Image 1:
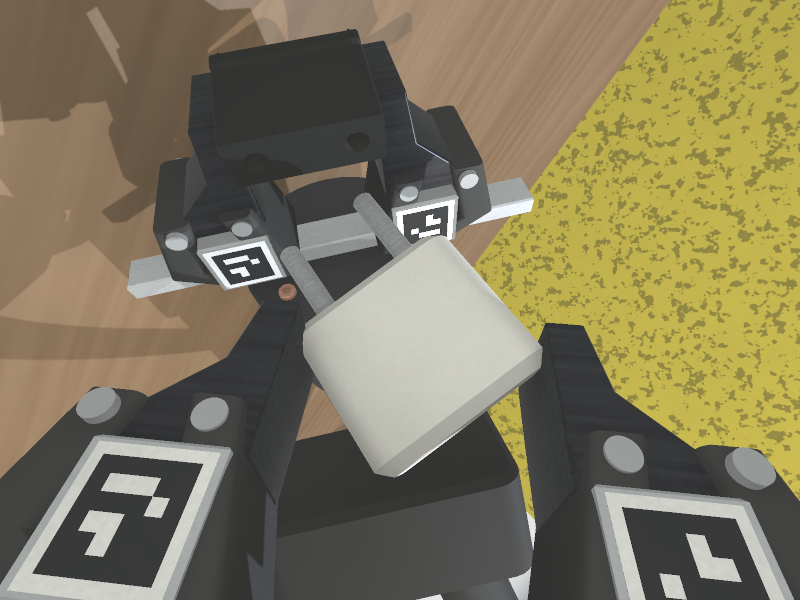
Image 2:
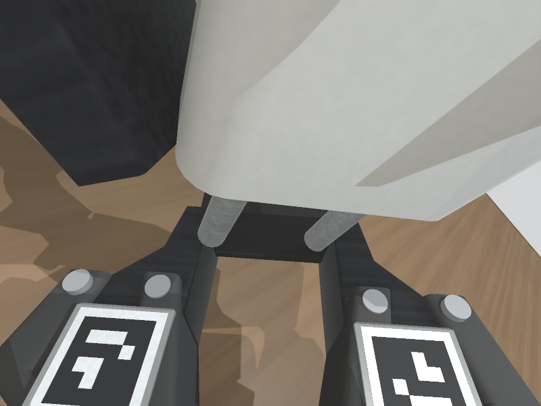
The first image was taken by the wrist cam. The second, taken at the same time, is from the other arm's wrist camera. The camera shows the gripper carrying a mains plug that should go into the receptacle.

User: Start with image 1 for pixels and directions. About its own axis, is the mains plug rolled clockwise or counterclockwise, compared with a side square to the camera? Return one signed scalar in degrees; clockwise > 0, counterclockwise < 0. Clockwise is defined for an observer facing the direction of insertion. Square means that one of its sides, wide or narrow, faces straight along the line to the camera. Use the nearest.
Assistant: -0.8

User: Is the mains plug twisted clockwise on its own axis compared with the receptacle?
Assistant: No

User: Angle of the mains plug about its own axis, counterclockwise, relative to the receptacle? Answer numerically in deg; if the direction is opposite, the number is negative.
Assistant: 11.4

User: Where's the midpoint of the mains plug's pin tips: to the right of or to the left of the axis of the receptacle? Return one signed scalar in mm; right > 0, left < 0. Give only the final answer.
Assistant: 0

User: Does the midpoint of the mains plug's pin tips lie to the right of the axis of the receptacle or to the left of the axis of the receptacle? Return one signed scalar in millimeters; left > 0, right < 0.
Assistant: 0

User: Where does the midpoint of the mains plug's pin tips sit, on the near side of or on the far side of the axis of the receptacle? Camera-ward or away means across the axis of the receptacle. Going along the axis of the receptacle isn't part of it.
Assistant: Far side

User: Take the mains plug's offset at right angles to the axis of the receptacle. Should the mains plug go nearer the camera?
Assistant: Yes

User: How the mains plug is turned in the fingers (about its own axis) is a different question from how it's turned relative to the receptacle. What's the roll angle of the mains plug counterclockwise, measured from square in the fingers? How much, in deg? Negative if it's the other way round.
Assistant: 12.9

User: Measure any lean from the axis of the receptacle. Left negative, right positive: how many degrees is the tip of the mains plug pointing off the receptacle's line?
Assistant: -20.3°

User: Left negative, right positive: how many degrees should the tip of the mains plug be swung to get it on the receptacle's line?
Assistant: 20.3°

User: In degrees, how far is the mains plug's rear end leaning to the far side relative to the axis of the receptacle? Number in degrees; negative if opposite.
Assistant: -3.5

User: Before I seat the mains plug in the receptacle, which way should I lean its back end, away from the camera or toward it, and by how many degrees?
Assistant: Away from the camera, by 3.5 degrees.
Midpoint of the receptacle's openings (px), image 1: [307, 152]
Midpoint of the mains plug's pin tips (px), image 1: [324, 225]
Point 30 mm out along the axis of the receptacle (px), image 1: [336, 295]
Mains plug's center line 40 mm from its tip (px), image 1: [436, 378]
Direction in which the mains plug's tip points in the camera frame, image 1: [-0.56, -0.74, 0.37]
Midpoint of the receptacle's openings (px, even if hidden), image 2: [272, 193]
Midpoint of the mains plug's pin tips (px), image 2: [266, 239]
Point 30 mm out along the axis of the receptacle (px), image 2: [281, 59]
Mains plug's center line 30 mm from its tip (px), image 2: [386, 96]
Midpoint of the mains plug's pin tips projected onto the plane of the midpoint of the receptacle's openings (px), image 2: [265, 254]
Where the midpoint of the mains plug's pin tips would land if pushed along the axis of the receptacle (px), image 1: [319, 201]

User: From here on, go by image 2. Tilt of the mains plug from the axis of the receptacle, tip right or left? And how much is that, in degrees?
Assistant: Left, 20.5°

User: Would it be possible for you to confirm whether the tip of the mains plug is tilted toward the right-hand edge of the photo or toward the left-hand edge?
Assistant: It is tilted toward the left-hand edge.
